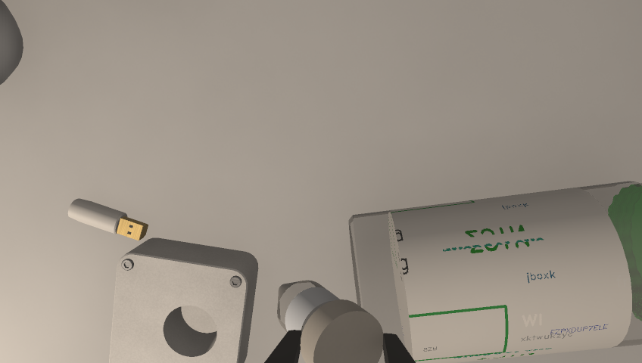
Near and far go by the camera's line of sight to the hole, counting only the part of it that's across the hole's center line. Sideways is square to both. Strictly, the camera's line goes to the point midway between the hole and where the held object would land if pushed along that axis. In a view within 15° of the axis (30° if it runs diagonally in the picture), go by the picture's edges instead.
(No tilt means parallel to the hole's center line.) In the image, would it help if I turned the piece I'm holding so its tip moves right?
Yes

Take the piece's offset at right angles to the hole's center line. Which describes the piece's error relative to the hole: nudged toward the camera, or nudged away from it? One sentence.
It's nudged toward the camera.

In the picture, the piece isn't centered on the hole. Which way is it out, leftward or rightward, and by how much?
Rightward, 27.2 mm

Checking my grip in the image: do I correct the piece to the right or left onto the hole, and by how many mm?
Left, 27.2 mm

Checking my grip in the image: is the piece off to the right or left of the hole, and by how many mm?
Right, 27.2 mm
